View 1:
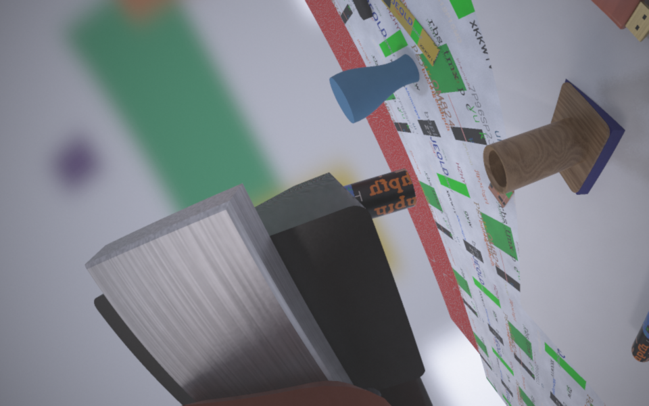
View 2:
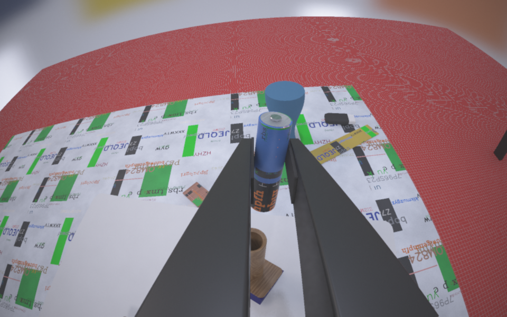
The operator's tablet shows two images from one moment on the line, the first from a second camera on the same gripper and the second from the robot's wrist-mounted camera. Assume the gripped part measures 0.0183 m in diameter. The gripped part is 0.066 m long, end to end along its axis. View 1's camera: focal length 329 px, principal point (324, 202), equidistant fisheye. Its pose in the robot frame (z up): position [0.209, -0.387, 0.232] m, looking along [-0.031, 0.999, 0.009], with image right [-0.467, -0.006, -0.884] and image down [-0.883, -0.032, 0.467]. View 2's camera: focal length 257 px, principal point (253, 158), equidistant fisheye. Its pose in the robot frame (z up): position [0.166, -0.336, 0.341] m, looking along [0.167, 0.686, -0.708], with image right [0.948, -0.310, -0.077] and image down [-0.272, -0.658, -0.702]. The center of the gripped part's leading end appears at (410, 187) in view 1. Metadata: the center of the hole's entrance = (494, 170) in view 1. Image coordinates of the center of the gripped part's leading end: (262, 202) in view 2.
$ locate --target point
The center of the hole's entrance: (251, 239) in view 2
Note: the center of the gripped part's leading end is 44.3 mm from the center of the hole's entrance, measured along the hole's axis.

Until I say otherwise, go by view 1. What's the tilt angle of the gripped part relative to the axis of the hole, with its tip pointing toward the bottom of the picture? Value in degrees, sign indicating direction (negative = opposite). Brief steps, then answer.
Tip at (410, 187)
20 mm back along its center line: (369, 199)
If it were straight, that would be at (370, 200)
The difference has a component of 2.0 px toward the top of the picture
At about 2.16 px/mm, that's 2.0 / 2.16 = 0.9 mm
Its rear end leans asin(0.9 / 20) = 3° that way, so its tip points toward the bottom of the picture
So: +3
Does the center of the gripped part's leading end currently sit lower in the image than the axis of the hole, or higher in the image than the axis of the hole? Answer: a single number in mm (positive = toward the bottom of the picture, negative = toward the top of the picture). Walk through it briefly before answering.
Tip at (410, 187), hole at (494, 170)
Gap along the axis ≈ 44.3 mm
Pushed straight in, it lands at (492, 157)
Its miss has a component of 12.1 px toward the top of the picture
Scale that way ≈ 2.05 px/mm
Offset = 12.1 / 2.05 = 5.9 mm
So: -5.9
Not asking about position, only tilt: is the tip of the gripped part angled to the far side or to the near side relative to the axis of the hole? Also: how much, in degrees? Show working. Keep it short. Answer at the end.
If it were straight, the gripped part would be seen about 82° from end-on
It's seen about 79° from end-on
Its rear end leans 82 - 79 = 3° to the near side, so its tip points to the far side
So: Far side, 3°
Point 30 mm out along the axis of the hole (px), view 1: (441, 189)
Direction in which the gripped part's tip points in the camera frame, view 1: [0.96, -0.28, -0.08]
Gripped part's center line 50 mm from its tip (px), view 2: (272, 142)
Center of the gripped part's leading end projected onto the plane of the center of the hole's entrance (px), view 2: (259, 239)
